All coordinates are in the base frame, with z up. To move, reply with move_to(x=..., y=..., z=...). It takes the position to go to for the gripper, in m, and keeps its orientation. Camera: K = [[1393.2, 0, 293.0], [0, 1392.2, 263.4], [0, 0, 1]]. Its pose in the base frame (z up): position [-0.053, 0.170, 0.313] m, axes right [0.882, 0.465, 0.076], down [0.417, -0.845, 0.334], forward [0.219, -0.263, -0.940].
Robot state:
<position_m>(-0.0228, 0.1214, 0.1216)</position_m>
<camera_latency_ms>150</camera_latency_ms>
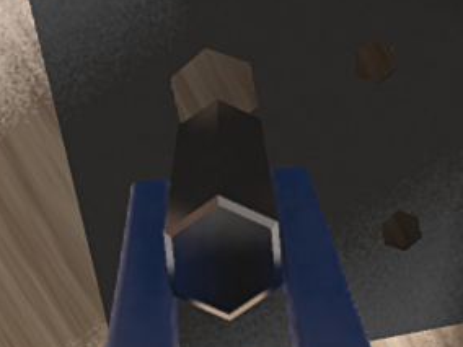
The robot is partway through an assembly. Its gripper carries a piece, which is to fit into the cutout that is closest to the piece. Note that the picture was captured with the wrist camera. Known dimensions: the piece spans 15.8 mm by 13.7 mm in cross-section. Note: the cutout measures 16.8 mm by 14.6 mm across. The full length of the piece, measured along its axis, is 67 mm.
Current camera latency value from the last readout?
150 ms
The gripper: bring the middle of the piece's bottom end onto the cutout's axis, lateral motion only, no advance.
move_to(x=-0.0249, y=0.1242, z=0.1216)
